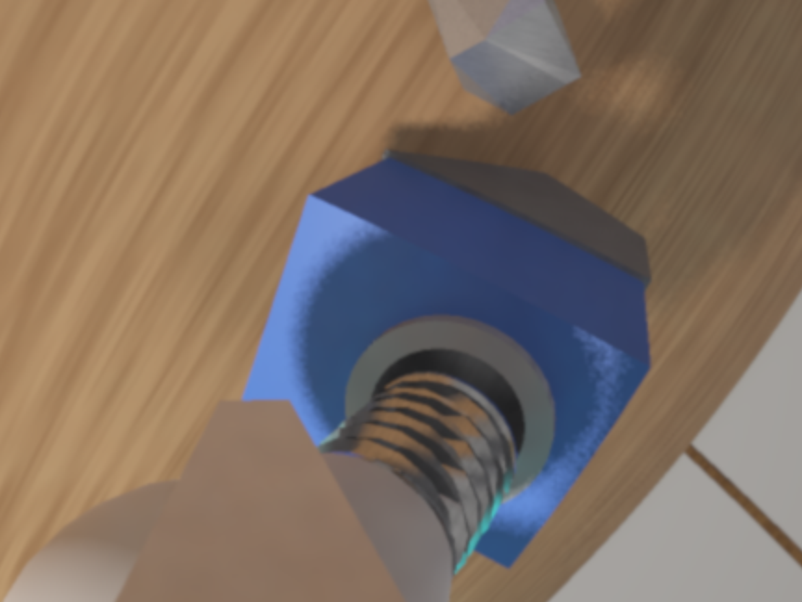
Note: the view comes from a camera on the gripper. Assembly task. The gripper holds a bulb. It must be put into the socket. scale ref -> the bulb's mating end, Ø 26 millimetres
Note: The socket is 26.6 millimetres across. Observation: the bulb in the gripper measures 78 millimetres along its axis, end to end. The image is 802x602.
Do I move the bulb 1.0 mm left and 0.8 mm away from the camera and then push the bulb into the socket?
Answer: No. Swing the bulb's rear end 7.8° right and 3.7° towards the camera, pivoting on its leading end. Then make that move, and slide it straight in.
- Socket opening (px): (445, 423)
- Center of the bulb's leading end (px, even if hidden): (441, 443)
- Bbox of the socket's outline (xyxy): [369, 349, 524, 490]
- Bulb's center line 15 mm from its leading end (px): (398, 495)
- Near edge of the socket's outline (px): (477, 357)
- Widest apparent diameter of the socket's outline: 159 px
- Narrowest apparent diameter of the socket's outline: 136 px
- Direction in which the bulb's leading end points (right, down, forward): [0.59, -0.34, 0.73]
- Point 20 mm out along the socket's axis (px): (409, 491)
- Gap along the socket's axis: 7.0 mm
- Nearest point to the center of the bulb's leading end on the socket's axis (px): (434, 444)
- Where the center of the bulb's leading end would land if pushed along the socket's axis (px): (452, 422)
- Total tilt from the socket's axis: 8.6°
